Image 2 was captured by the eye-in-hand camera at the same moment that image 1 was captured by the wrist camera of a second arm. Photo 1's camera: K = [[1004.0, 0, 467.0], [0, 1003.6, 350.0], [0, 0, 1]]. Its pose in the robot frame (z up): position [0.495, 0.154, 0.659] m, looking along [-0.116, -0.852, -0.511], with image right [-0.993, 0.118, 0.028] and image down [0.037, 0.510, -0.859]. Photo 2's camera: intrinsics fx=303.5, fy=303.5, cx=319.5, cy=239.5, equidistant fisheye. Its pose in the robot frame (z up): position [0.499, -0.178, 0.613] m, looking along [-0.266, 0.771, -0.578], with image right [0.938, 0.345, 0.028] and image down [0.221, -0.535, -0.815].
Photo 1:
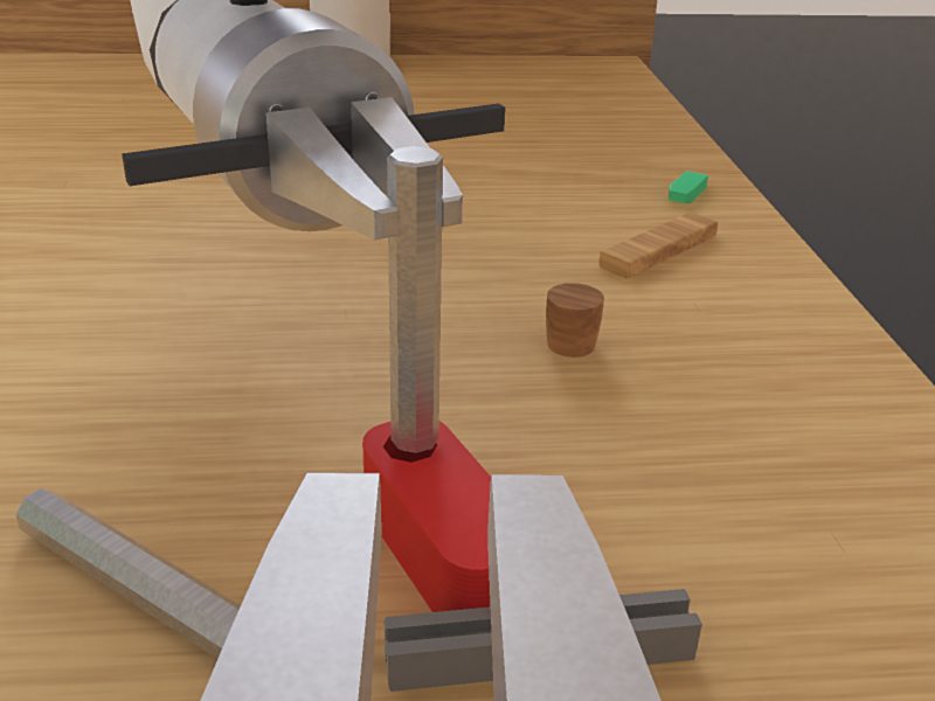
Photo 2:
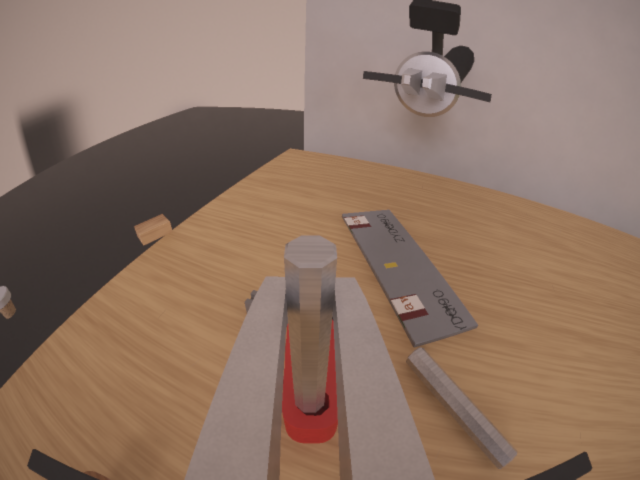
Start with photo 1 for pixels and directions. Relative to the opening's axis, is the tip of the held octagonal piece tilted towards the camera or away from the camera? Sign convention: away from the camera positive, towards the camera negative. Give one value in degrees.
0.0
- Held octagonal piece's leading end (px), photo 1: (414, 440)
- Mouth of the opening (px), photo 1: (410, 445)
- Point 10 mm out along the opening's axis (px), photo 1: (410, 420)
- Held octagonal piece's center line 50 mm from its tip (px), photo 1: (415, 307)
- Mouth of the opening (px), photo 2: (313, 401)
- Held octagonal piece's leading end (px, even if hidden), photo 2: (309, 400)
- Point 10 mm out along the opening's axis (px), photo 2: (313, 393)
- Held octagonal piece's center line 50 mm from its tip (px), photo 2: (309, 348)
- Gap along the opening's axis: 1 mm
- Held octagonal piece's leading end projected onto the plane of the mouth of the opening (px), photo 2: (309, 401)
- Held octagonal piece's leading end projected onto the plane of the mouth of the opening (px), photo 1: (414, 444)

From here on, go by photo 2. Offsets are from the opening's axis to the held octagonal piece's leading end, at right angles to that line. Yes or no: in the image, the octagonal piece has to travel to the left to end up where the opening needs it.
No
